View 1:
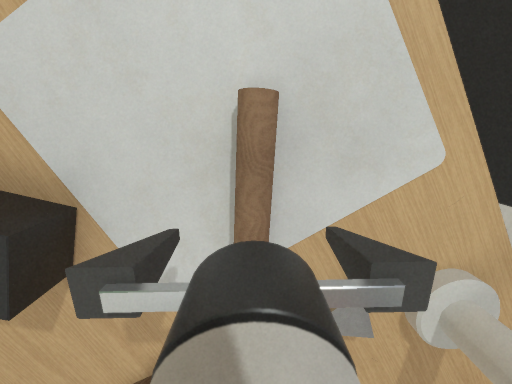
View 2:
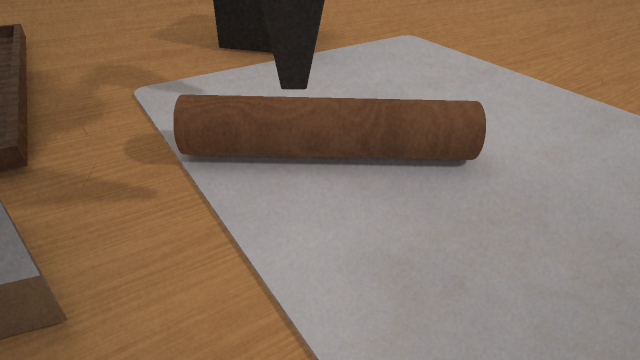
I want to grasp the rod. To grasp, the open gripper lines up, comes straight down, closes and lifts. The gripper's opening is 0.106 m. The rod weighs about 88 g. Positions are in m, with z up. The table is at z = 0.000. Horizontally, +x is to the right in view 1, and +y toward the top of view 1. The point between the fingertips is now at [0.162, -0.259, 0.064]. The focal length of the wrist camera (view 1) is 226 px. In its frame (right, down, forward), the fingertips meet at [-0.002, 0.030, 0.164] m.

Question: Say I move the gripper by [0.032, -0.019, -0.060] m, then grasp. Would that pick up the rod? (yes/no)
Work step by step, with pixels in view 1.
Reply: Open fingertips: [231, 226] and [336, 224]
Their height above the table: 0.005 m
Way in: clear.
The fingers overlap it by 0.029 m from their tips.
Width at the pads: 0.033 m
Once gripped, the pads press on it head-on.
Weight: about 88 g
Center of mass: [253, 189], 0.040 m horizontally from the middle of where it's gripped
The pads can hold that.
Answer: yes
